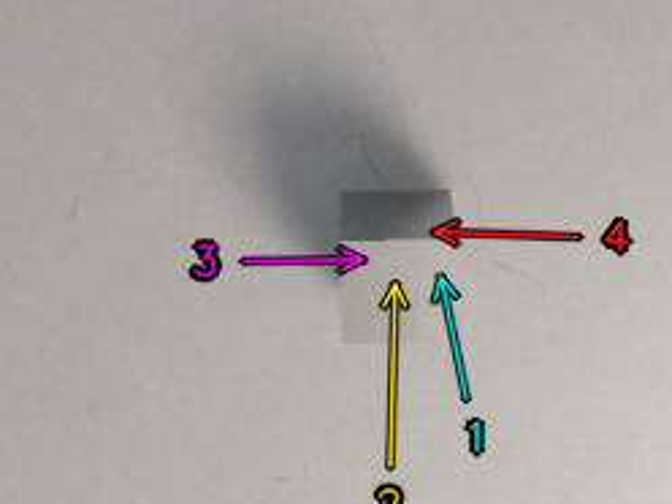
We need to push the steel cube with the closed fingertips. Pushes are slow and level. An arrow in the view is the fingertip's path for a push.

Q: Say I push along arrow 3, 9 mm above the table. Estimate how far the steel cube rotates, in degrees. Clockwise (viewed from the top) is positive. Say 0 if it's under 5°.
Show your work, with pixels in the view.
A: The push goes from [243, 261] to [362, 259].
In the view, it goes mostly right.
The center of mass is at [395, 266]. Projected to the push's height, it's at [394, 259].
The push's line passes through the center of mass.
Pushing right, through the center of mass, slides it with almost no turn.
Answer: 0
